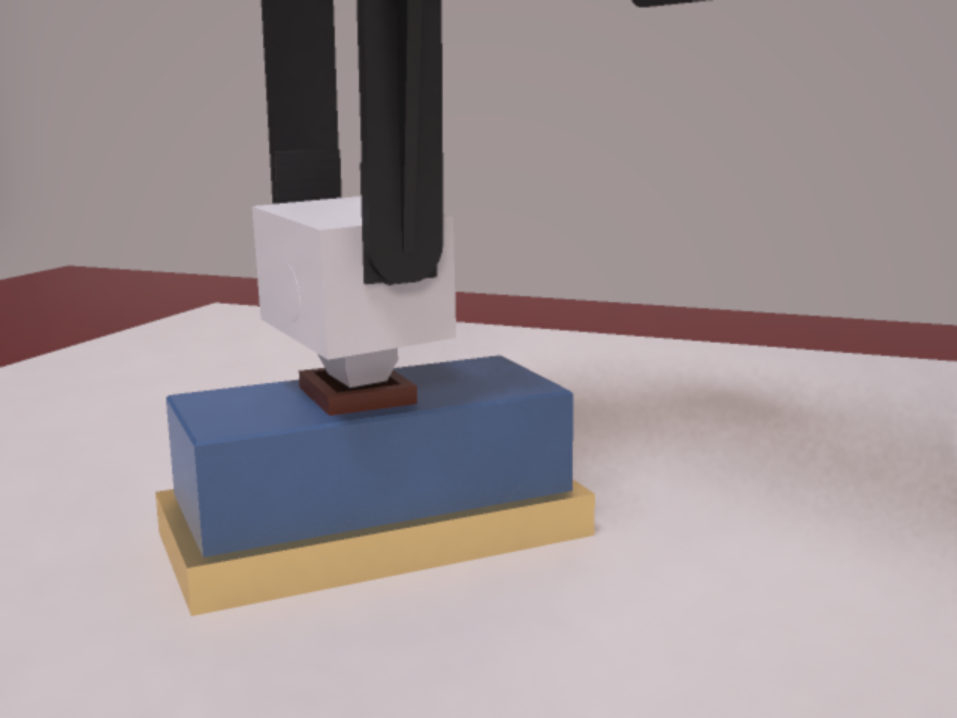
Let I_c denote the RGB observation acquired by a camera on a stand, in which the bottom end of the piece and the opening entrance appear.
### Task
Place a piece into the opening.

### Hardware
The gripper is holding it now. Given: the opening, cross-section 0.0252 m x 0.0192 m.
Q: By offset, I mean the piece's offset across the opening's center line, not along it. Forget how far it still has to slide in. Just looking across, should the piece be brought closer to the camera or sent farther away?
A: farther away

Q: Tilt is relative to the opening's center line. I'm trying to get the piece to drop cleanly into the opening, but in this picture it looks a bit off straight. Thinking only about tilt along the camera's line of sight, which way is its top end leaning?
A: Toward the camera
